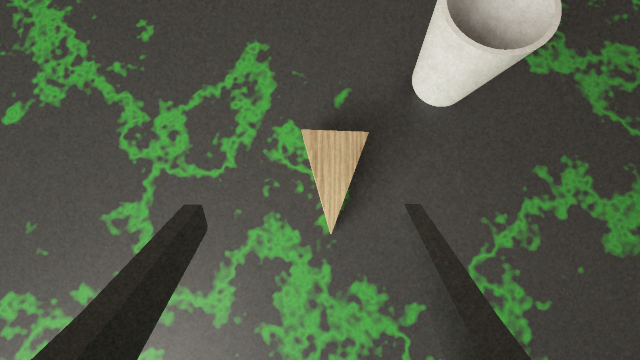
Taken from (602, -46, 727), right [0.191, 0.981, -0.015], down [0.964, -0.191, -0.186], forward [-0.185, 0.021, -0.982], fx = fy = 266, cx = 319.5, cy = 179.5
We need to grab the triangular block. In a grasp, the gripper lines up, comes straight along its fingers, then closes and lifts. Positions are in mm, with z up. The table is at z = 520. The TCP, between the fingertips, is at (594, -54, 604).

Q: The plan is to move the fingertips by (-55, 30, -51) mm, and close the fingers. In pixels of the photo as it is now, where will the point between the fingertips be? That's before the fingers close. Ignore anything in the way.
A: (336, 132)

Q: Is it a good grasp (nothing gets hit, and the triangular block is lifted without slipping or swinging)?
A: No.

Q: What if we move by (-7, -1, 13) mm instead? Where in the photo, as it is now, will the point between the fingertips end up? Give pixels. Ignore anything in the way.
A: (294, 198)

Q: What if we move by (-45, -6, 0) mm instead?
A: (273, 127)

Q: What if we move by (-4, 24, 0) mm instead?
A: (351, 197)

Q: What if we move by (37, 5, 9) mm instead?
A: (328, 304)

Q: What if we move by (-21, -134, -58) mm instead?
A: (109, 227)

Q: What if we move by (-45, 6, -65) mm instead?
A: (305, 158)

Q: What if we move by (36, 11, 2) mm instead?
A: (342, 292)

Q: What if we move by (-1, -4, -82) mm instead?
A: (305, 221)
